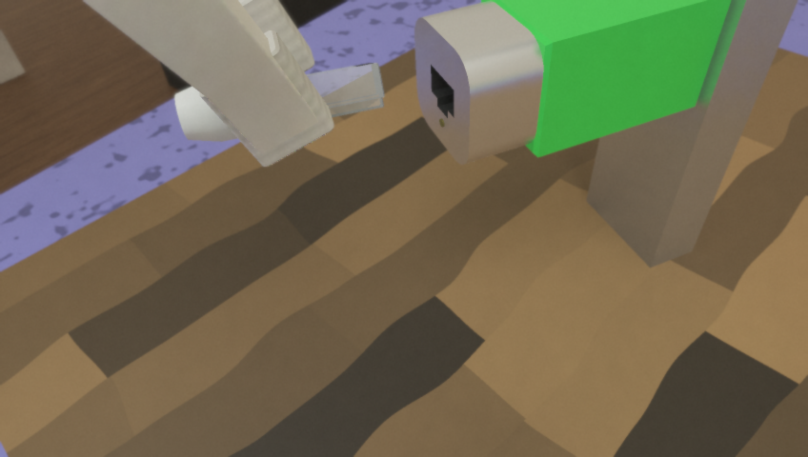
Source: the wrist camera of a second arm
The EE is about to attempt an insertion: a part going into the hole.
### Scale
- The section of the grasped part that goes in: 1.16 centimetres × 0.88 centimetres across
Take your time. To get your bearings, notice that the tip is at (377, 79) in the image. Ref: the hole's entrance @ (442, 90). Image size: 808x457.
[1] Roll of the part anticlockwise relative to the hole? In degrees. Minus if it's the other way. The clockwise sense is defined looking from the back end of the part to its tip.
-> 28

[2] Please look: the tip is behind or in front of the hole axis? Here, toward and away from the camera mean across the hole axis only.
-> In front

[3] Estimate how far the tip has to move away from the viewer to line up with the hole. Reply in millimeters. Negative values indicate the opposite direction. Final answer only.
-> 6.5

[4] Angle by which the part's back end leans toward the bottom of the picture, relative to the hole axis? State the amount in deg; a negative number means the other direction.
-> -4

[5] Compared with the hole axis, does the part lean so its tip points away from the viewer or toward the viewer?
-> Toward
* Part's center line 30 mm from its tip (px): (229, 107)
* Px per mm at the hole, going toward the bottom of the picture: 4.6
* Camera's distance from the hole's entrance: 13.7 cm
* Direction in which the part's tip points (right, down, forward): [0.96, -0.22, 0.15]
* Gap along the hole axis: 15.5 mm
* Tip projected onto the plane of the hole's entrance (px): (446, 60)
